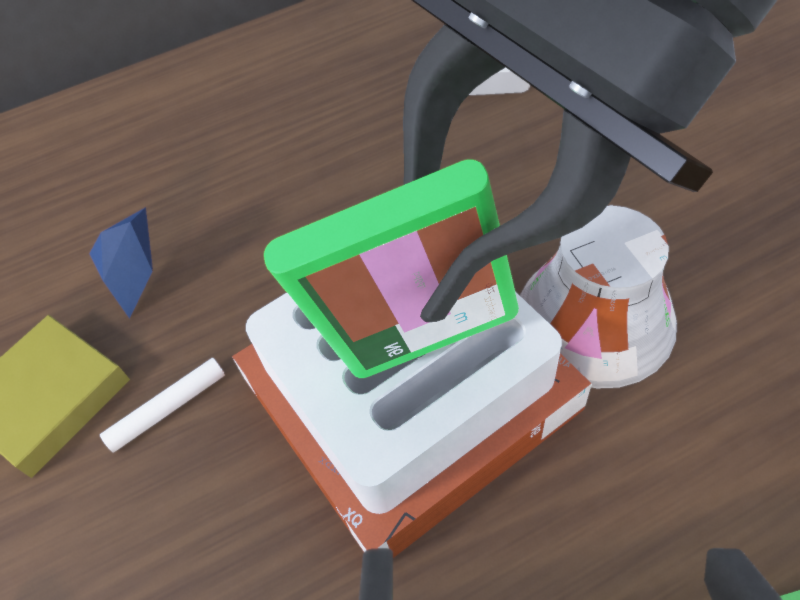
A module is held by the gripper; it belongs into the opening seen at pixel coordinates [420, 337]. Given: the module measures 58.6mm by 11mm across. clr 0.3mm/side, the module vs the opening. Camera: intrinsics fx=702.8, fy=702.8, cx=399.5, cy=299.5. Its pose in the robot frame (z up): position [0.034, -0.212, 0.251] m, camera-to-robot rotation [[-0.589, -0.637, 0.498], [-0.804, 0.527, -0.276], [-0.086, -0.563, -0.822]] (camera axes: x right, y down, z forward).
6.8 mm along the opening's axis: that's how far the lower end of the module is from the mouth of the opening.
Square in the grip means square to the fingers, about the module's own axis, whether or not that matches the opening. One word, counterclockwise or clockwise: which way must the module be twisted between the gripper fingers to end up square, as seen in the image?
counterclockwise
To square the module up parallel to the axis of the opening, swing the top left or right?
Right
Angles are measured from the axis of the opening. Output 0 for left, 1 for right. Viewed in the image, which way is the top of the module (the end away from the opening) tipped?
0
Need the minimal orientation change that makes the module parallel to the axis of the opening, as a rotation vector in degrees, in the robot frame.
[11, -1, 0]
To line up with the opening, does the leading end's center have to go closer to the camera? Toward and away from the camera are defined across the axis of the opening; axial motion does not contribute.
No
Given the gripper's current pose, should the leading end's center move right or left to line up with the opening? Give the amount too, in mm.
Left, 4 mm
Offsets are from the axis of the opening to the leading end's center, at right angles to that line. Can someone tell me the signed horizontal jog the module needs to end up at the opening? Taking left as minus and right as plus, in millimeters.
-4 mm
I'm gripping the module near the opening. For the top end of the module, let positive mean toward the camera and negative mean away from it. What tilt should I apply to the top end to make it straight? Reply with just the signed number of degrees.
-5
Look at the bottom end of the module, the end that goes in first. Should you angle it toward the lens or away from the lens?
toward
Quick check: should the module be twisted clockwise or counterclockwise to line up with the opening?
counterclockwise
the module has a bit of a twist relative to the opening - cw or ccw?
cw
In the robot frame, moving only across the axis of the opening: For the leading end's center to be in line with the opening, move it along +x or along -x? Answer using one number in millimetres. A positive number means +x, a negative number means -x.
6
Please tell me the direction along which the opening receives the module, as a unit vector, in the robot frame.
[0.00, 0.00, -1.00]
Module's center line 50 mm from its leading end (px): (393, 255)
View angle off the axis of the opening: 31°
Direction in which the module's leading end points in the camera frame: [0.25, 0.47, 0.85]
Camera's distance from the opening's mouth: 23.9 cm
